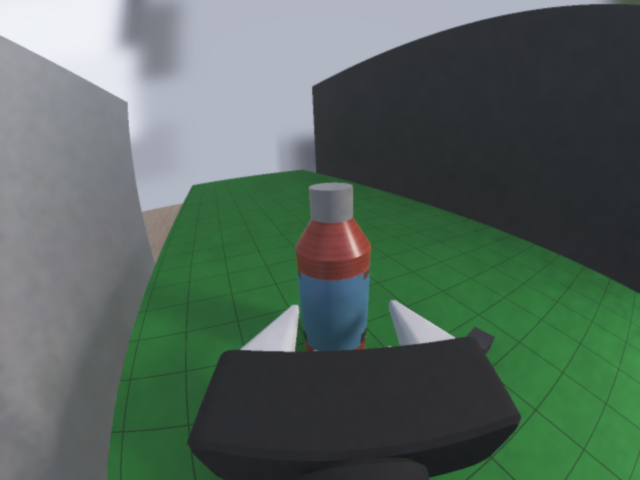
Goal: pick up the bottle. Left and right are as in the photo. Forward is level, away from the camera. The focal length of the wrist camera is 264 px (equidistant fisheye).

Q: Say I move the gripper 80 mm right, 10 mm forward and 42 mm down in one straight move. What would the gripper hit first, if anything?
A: The bottle

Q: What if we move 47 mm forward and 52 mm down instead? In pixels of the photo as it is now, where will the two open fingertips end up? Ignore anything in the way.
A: [306, 323] and [373, 320]

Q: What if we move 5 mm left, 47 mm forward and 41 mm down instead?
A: [300, 313] and [368, 311]

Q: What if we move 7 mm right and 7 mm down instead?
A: [310, 316] and [398, 311]

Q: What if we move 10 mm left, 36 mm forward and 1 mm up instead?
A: [289, 281] and [367, 278]

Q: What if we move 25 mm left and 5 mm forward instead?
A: [263, 304] and [351, 302]

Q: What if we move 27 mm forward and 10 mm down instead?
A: [302, 298] and [380, 295]

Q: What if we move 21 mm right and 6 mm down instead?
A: [330, 314] and [416, 309]

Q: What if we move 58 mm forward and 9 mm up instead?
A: [302, 259] and [374, 256]
